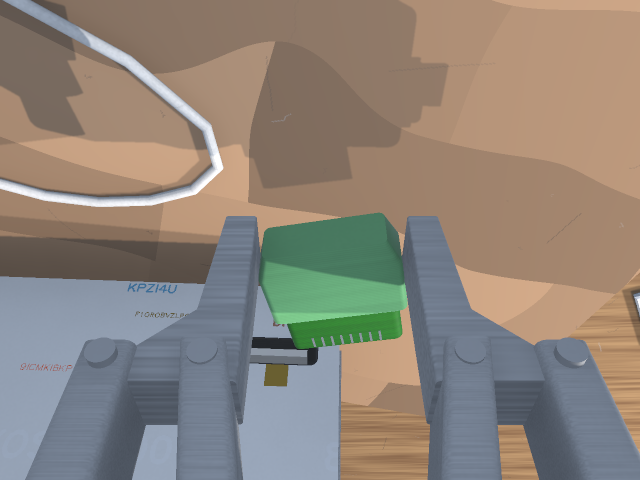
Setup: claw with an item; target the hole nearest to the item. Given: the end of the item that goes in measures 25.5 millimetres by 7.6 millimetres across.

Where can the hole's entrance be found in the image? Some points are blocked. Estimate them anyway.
(271,350)
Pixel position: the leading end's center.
(347,331)
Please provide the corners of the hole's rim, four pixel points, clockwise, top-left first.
(228,336), (317,340), (316,365), (223,361)
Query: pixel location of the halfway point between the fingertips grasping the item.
(331,239)
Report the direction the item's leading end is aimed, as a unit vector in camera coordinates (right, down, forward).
[0.18, 0.70, 0.69]
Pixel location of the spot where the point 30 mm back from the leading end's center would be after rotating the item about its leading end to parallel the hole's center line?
(355,244)
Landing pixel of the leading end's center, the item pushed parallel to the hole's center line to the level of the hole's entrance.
(342,390)
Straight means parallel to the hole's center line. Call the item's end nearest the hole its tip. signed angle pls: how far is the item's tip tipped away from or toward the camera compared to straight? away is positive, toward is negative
-2.3°
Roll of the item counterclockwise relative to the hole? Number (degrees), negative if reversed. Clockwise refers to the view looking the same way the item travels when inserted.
2.3
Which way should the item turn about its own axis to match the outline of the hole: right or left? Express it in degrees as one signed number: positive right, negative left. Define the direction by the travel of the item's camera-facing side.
-2.3
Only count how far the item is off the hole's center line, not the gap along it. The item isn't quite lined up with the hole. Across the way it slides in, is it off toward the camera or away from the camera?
toward
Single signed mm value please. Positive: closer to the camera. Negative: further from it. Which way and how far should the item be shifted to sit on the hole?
-12.8
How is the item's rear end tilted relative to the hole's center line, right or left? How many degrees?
Left, 11.4°
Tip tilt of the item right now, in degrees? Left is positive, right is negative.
-11.4°
